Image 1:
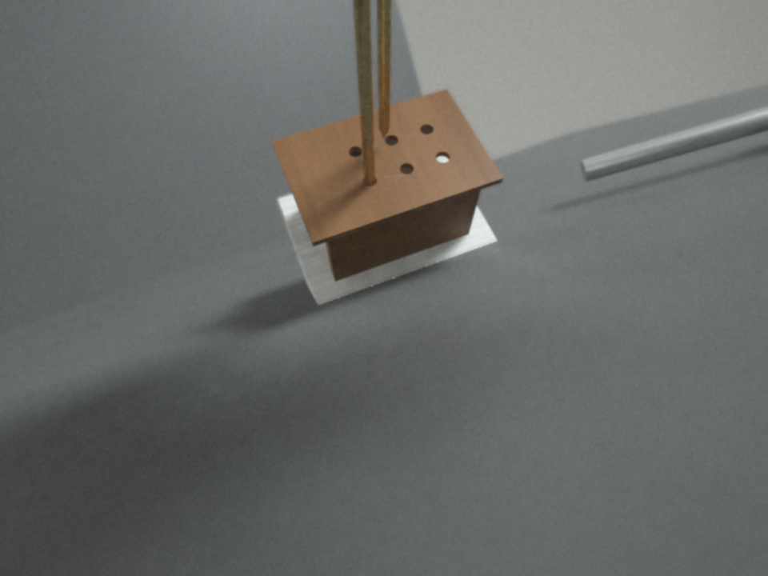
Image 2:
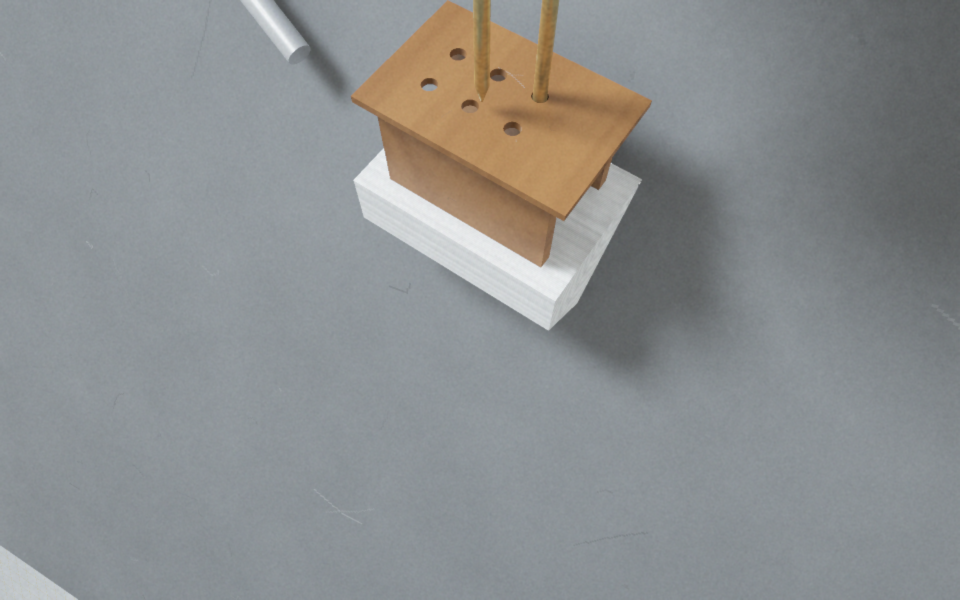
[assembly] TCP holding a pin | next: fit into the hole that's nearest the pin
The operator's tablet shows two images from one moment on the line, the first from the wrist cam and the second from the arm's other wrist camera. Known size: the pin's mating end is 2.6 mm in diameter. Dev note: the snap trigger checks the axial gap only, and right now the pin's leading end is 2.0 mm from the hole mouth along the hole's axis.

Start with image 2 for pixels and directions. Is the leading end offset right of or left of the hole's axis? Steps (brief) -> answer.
Leading end at (482, 101), hole at (470, 106)
Gap along the axis ≈ 2.0 mm
Pushed straight in, it lands at (482, 109)
Its miss has a component of 11.9 px right
Scale that way ≈ 5.82 px/mm
Offset = 11.9 / 5.82 = 2.0 mm
So: right

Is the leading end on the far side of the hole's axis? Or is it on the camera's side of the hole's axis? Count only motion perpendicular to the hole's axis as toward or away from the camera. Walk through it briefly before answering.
Image 2: leading end at (482, 101), hole at (470, 106)
Image 1: leading end at (384, 138), hole at (391, 140)
Let g be the gap along the axis, d the offset away from image 2's camera, and s the offset to the right in image 2
s ≈ 2.0 mm
In image 2 it looks 0.8 mm out along the axis: 0.67 g + 0.74 d - 0.01 s = 0.8
In image 1 it looks 0.3 mm out along the axis: 0.67 g - 0.39 d - 0.63 s = 0.3
Solving: g = 1.9 mm, d = -0.7 mm
So: camera's side

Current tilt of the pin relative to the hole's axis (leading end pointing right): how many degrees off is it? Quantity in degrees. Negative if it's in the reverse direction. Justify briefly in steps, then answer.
Leading end at (482, 101)
10 mm back along its center line: (482, 55)
If it were straight, that would be at (482, 55)
The difference has a component of 0.2 px left
At about 6.42 px/mm, that's 0.2 / 6.42 = 0.0 mm
Its back end leans asin(0.0 / 10) = 0° that way
So: 0
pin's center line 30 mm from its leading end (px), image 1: (384, 13)
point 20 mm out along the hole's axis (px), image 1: (392, 67)
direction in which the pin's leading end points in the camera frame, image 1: [0.00, 0.44, 0.90]
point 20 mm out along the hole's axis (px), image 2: (468, 10)
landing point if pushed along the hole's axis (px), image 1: (384, 144)
